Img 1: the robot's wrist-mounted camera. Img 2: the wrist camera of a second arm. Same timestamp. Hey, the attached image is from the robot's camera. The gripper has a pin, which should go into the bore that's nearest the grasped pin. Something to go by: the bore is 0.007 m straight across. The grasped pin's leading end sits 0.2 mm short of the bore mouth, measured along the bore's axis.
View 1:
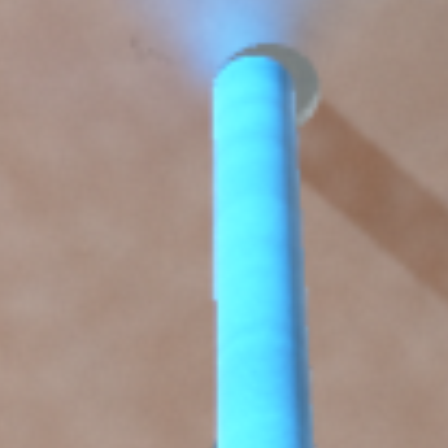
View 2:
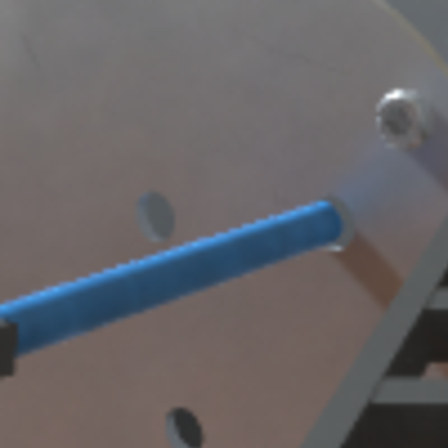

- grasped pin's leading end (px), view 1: (254, 92)
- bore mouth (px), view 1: (266, 90)
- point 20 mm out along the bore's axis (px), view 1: (274, 254)
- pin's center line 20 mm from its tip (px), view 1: (259, 255)
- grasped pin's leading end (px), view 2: (325, 223)
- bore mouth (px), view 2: (331, 223)
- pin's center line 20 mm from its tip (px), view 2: (206, 263)
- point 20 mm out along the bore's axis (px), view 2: (214, 264)
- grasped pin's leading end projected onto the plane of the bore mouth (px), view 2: (326, 222)
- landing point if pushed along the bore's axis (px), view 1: (254, 90)

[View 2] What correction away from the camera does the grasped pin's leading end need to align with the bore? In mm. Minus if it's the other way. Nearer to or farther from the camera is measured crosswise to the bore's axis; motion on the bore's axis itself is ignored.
-0.8

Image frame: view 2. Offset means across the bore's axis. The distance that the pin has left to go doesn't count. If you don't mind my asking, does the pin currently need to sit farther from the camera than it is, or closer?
closer
